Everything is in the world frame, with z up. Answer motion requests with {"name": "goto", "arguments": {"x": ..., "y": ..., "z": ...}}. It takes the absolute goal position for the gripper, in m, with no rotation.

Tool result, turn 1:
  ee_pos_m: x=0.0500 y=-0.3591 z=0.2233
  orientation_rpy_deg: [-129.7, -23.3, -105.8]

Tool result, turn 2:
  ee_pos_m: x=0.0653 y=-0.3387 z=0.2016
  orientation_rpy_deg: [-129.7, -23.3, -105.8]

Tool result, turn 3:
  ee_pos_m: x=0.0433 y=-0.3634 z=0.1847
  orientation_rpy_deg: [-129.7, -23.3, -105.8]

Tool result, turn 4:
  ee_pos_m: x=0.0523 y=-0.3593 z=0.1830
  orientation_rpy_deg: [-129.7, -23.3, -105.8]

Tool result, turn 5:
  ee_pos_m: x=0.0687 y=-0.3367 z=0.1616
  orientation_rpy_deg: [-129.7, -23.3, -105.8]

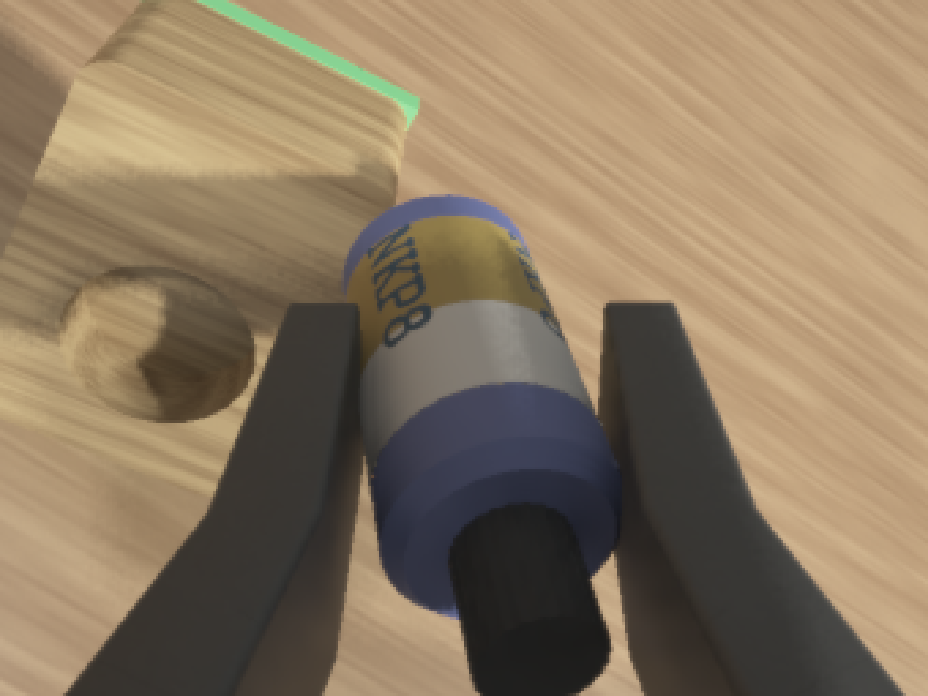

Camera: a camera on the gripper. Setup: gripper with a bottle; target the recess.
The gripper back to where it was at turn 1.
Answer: {"name": "goto", "arguments": {"x": 0.0500, "y": -0.3591, "z": 0.2233}}
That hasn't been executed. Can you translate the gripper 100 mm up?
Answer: {"name": "goto", "arguments": {"x": 0.0687, "y": -0.3367, "z": 0.2616}}
